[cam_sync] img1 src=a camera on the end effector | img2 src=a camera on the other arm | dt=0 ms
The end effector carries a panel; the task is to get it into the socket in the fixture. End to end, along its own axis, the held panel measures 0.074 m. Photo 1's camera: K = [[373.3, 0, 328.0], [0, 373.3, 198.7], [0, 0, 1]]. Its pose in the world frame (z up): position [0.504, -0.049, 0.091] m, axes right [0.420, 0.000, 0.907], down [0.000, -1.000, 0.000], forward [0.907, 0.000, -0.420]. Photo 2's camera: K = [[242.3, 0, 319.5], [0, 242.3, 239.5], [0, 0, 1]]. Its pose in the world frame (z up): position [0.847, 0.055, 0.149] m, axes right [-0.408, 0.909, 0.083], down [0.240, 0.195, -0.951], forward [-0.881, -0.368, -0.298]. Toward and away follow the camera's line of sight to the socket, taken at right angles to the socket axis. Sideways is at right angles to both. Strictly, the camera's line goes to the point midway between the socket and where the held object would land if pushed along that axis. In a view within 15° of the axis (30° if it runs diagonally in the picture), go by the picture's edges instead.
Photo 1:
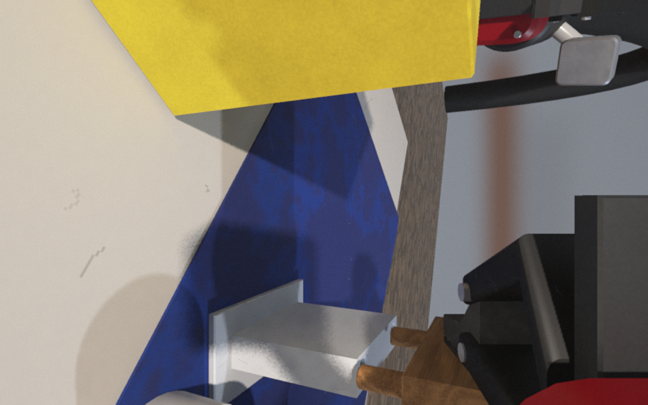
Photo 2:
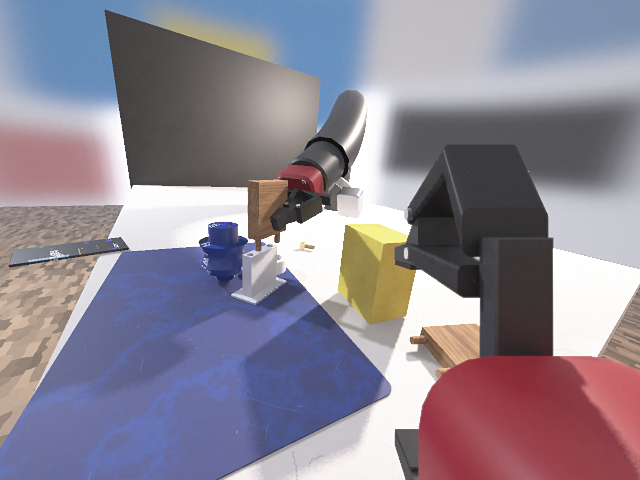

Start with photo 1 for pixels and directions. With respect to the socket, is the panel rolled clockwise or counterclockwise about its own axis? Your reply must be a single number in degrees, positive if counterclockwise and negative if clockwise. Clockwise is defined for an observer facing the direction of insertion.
0
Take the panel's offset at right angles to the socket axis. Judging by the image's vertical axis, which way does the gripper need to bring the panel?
Up
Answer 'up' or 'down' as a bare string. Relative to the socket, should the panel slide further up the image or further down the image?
up
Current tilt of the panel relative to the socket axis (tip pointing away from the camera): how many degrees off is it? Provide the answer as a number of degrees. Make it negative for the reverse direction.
0
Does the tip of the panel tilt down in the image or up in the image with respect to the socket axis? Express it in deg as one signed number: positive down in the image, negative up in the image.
0
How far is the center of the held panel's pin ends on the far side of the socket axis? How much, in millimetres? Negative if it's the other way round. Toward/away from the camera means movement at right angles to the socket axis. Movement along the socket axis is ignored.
-9.8
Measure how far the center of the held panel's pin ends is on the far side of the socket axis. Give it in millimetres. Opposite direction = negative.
-9.8
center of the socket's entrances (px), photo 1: (379, 350)
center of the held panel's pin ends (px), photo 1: (377, 353)
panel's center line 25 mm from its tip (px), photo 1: (455, 367)
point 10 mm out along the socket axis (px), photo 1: (407, 354)
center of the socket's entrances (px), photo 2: (261, 249)
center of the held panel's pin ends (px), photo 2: (268, 246)
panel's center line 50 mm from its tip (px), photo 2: (269, 203)
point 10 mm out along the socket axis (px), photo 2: (261, 241)
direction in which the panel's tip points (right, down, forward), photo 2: [-0.08, 0.95, 0.30]
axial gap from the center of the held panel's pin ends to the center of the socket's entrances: 2.2 mm
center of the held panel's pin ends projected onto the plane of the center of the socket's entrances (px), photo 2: (268, 248)
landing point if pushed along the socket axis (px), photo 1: (371, 351)
